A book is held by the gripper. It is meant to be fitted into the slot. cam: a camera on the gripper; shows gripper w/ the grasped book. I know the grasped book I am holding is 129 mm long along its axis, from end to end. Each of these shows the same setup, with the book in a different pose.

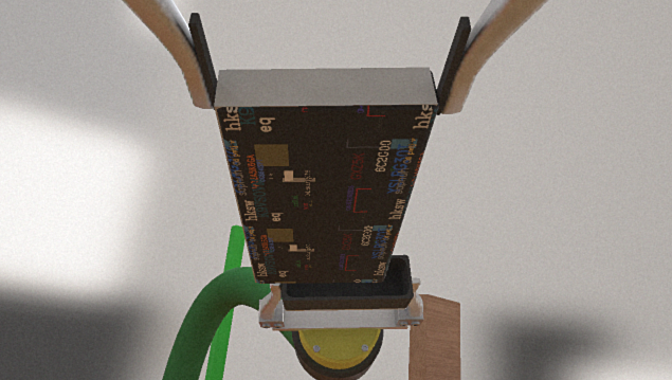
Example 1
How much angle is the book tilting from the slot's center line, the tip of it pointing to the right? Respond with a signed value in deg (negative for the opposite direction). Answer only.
0
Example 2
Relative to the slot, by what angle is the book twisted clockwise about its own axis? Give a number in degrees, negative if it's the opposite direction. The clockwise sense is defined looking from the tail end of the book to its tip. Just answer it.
0
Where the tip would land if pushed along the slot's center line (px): [319, 284]
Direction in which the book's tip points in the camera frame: [0.01, 0.59, 0.81]
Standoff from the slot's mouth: 27.7 mm

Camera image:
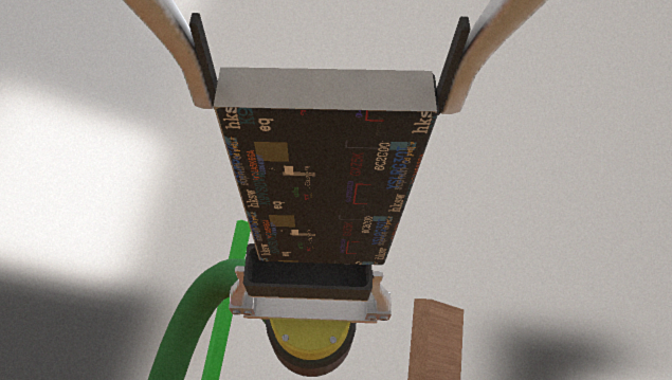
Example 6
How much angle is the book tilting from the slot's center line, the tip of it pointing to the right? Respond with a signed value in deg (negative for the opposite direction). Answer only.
0
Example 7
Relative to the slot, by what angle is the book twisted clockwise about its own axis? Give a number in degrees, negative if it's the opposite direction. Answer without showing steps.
0
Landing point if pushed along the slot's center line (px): [321, 265]
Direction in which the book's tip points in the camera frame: [0.02, 0.52, 0.86]
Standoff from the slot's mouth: 28.0 mm

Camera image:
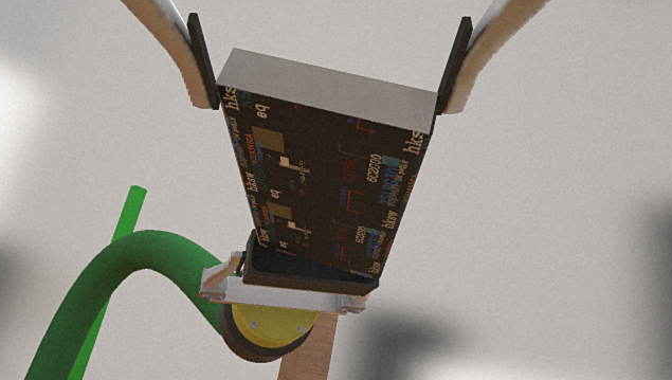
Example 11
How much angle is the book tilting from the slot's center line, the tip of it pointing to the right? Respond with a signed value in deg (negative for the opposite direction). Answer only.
15
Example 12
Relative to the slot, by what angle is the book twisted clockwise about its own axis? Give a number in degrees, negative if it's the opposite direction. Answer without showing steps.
15
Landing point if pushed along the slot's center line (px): [315, 255]
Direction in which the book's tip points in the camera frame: [0.02, 0.52, 0.86]
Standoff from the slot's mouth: 13.5 mm
